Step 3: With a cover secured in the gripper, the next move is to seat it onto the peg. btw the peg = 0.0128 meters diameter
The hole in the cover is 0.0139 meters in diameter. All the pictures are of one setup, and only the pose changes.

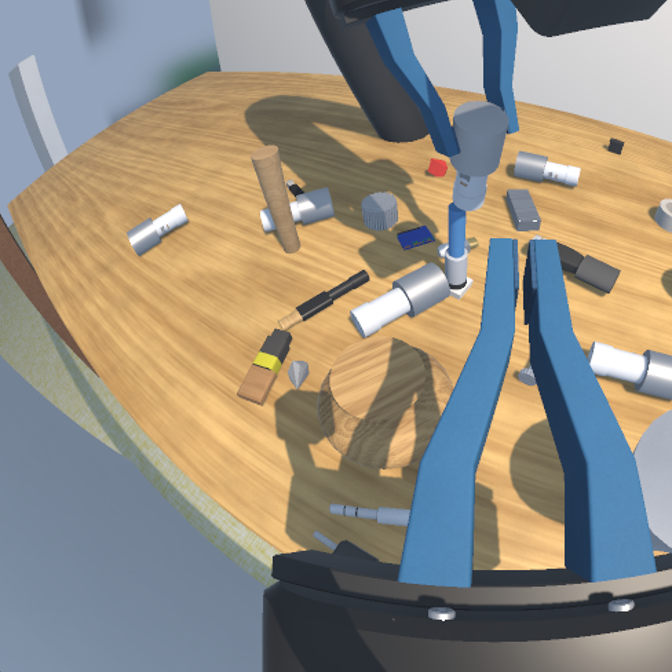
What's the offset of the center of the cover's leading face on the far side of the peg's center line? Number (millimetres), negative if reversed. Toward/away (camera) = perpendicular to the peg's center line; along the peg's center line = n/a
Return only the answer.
5.2
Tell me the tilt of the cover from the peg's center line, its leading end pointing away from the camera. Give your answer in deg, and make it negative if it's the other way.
17
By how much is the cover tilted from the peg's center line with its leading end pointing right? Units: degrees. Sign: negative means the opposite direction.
-4
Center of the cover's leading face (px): [468, 198]
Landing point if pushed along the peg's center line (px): [468, 202]

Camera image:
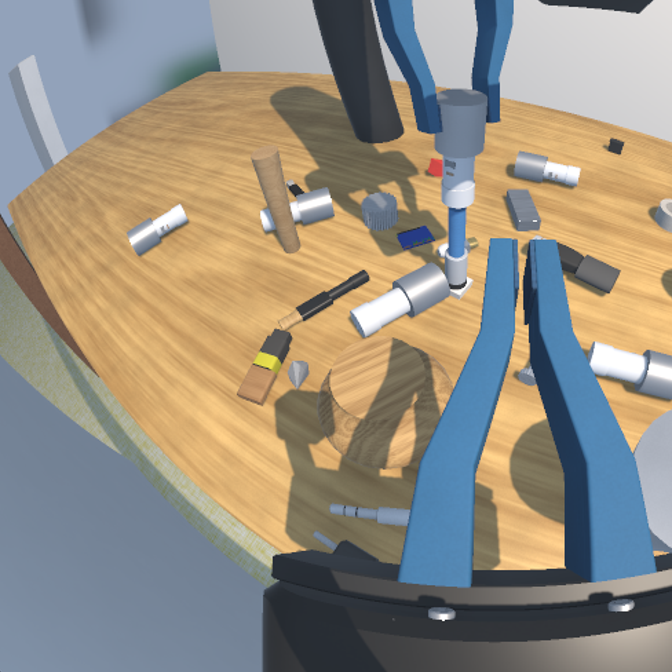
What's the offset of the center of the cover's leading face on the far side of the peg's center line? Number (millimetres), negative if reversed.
0.0
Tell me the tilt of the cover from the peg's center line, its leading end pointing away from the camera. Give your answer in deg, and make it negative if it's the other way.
0
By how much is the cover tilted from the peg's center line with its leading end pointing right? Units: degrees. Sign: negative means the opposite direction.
0
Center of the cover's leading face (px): [457, 199]
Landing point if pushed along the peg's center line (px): [457, 206]

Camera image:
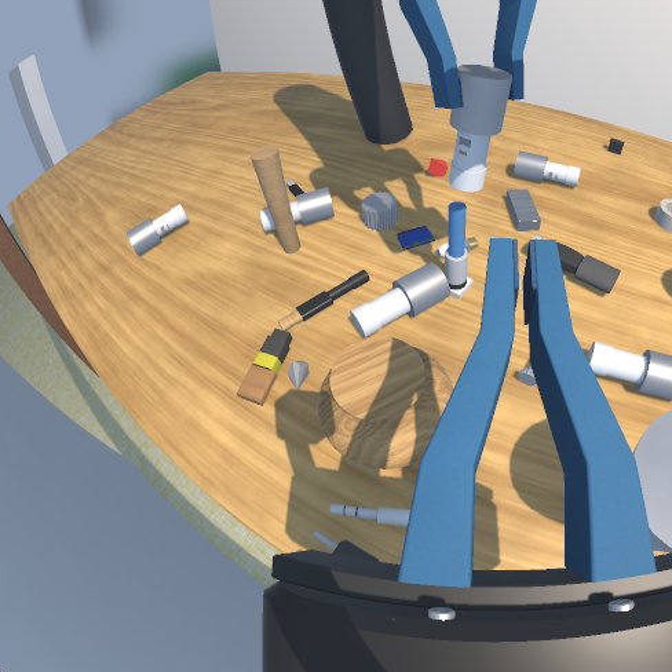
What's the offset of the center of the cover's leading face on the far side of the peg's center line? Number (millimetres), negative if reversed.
-8.3
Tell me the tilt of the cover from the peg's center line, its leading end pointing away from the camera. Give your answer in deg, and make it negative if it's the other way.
-2
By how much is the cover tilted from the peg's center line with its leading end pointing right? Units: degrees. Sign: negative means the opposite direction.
-6
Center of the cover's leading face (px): [465, 183]
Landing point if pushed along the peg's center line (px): [464, 213]

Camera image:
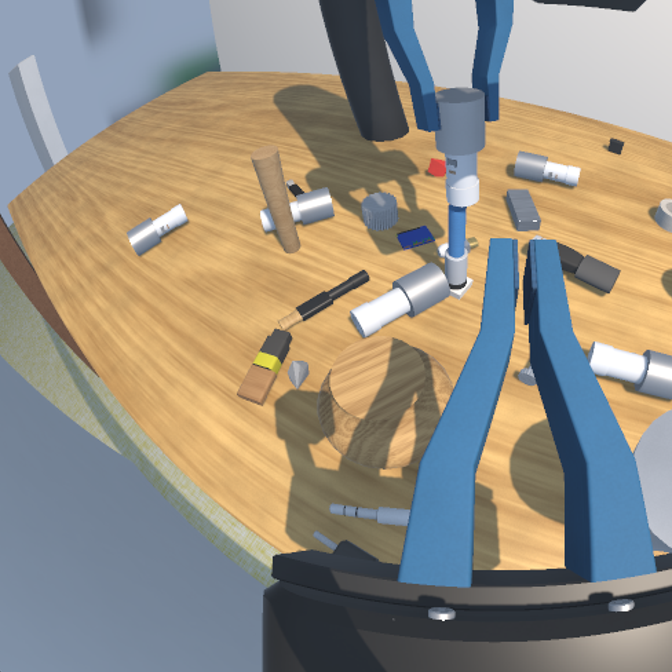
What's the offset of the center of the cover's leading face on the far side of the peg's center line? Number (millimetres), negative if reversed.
0.8
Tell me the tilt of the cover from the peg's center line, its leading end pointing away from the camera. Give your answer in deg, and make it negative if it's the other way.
-2
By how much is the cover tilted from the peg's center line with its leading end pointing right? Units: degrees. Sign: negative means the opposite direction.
4
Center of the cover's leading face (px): [462, 198]
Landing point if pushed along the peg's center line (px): [462, 206]

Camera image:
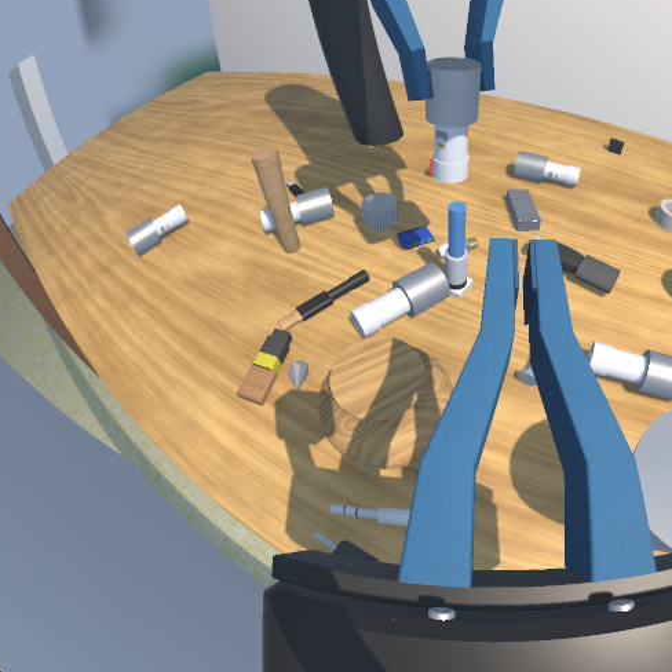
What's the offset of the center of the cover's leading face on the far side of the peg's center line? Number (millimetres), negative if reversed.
-2.6
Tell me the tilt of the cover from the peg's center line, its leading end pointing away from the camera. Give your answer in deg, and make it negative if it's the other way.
0
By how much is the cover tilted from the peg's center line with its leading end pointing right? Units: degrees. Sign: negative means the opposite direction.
0
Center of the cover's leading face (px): [450, 174]
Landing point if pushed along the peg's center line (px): [450, 208]

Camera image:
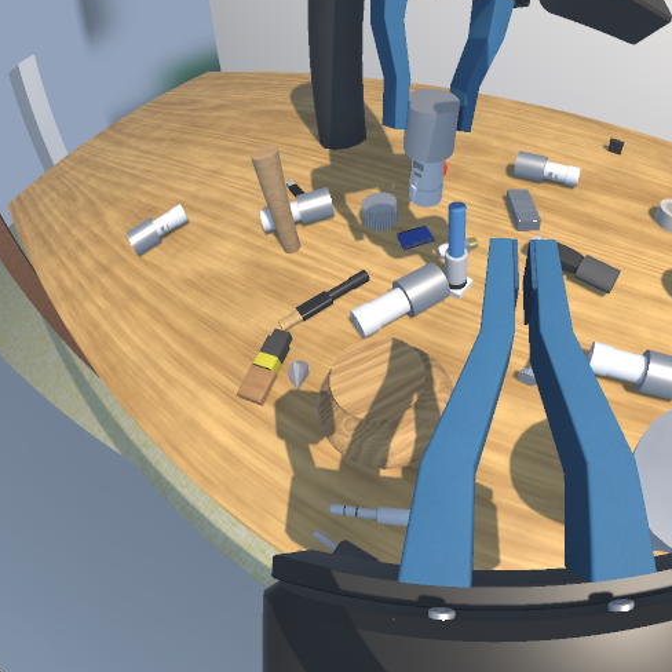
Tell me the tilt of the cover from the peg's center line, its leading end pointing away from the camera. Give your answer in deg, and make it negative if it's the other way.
8
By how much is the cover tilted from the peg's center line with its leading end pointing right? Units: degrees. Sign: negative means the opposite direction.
-4
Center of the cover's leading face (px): [425, 196]
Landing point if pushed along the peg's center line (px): [425, 205]

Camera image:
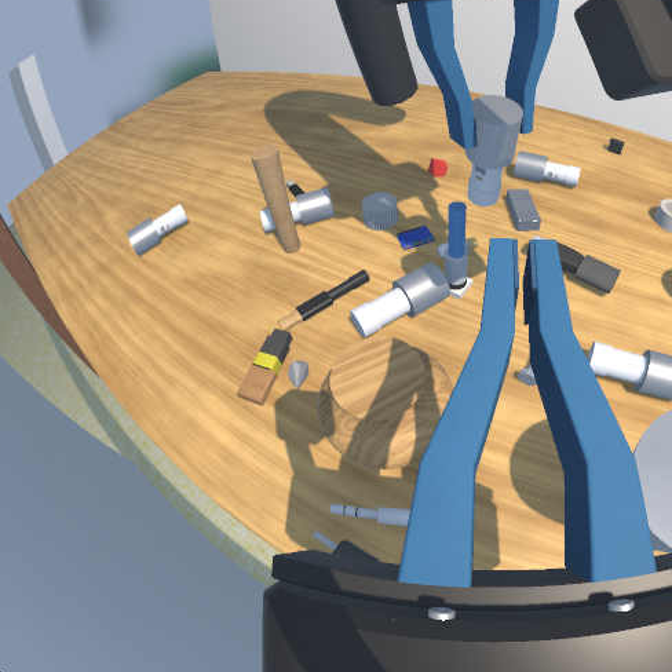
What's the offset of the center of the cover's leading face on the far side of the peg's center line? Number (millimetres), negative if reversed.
10.0
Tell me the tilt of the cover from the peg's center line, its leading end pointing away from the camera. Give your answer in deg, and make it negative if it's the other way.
13
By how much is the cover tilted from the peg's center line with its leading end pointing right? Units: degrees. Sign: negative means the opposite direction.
-2
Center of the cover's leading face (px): [483, 194]
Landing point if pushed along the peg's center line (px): [482, 199]

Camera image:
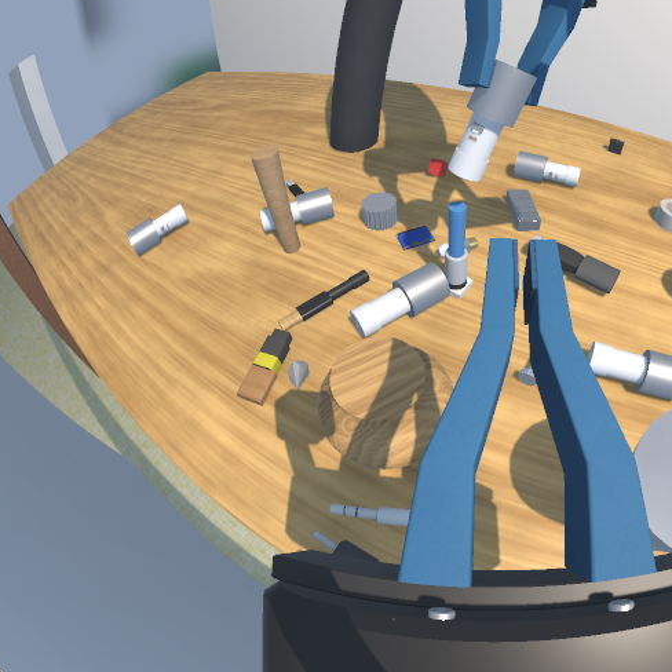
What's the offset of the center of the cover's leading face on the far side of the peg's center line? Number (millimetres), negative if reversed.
-6.0
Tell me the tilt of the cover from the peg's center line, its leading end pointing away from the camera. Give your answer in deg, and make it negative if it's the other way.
-12
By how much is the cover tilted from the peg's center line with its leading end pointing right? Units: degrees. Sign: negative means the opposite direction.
-21
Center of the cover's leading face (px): [464, 173]
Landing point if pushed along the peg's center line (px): [462, 211]
